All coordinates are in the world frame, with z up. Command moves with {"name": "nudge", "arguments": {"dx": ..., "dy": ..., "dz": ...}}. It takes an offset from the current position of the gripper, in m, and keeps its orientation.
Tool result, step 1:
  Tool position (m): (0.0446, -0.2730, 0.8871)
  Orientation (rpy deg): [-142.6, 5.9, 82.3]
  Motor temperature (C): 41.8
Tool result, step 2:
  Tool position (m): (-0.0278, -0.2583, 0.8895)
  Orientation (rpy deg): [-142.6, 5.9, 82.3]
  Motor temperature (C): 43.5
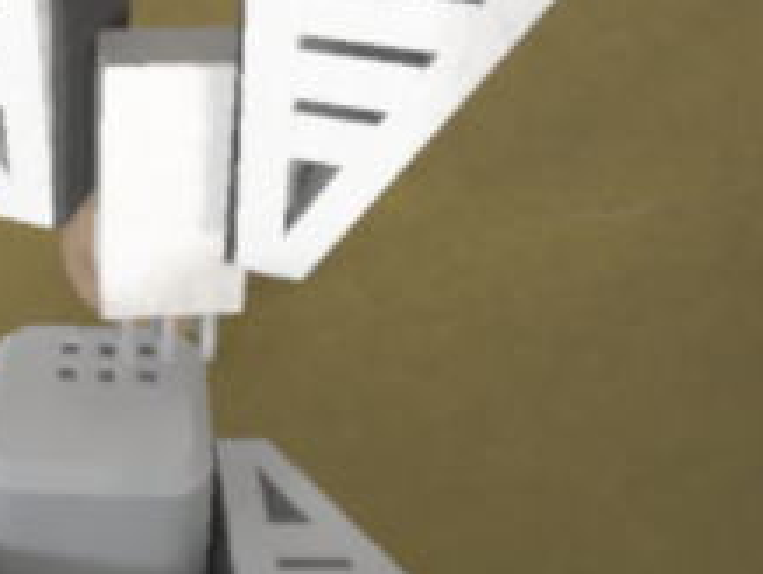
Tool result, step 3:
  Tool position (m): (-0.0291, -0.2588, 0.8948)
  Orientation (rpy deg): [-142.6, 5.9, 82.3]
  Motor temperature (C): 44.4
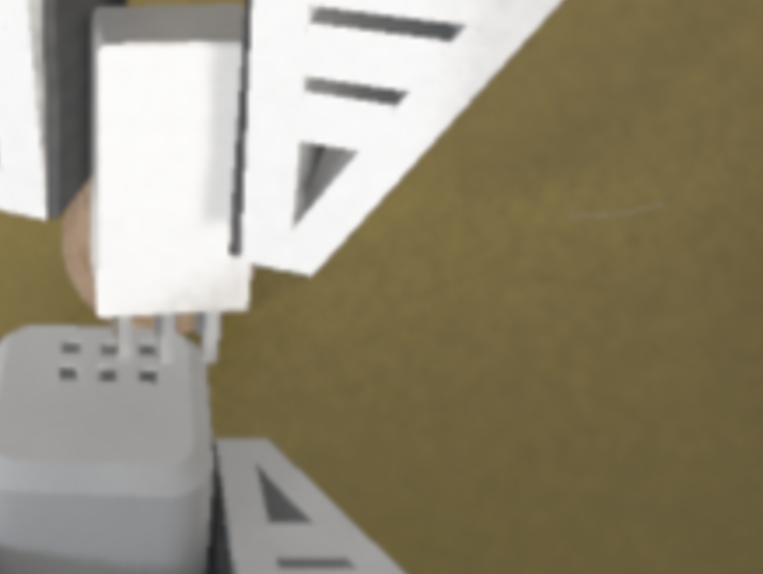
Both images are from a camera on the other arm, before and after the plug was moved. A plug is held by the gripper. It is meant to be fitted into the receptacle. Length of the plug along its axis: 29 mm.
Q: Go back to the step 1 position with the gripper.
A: {"name": "nudge", "arguments": {"dx": 0.0737, "dy": -0.0142, "dz": -0.0077}}

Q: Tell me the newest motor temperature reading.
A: 44.4 C
